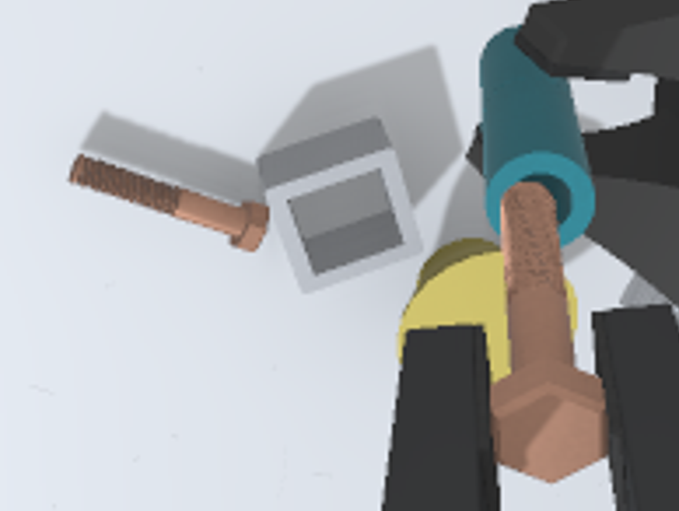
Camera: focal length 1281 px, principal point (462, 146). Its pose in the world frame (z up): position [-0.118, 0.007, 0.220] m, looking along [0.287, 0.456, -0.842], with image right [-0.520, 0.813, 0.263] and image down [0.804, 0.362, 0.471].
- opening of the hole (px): (540, 203)
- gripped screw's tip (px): (527, 204)
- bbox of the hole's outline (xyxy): [507, 173, 572, 232]
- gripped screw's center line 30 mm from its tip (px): (544, 380)
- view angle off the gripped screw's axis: 30.7°
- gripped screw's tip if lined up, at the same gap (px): (543, 231)
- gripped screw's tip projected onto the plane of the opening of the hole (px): (524, 176)

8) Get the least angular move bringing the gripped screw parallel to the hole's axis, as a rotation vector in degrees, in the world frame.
[3, -4, -1]

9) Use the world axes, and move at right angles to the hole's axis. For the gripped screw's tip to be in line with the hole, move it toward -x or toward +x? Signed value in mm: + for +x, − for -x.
2

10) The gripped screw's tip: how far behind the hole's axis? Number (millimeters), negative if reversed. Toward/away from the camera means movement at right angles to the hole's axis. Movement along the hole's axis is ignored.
-3

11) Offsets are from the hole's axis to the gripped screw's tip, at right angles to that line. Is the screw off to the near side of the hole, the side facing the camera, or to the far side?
near

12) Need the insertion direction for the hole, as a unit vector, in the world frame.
[-0.05, 0.28, -0.96]

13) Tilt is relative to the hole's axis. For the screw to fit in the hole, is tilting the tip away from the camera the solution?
Yes

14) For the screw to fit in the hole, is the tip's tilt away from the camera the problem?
No
